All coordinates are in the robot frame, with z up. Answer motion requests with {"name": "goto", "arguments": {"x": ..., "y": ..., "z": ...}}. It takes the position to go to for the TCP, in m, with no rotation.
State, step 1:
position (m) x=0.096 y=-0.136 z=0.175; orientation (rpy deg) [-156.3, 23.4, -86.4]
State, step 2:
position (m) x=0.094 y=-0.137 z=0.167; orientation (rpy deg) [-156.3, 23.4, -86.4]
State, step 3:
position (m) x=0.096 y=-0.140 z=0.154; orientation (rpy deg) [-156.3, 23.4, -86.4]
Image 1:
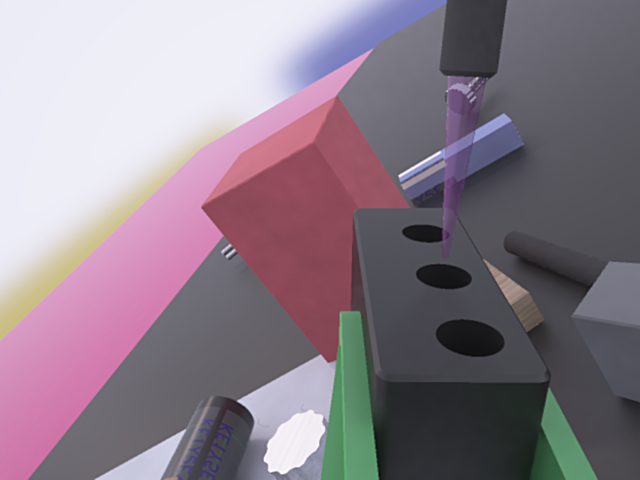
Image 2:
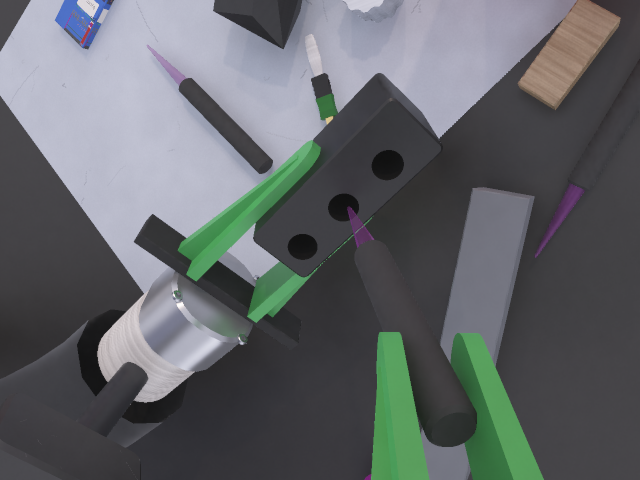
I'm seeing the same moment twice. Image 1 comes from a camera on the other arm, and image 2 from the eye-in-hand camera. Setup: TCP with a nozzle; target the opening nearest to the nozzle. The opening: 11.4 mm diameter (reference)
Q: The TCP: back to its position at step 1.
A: {"name": "goto", "arguments": {"x": 0.096, "y": -0.136, "z": 0.175}}
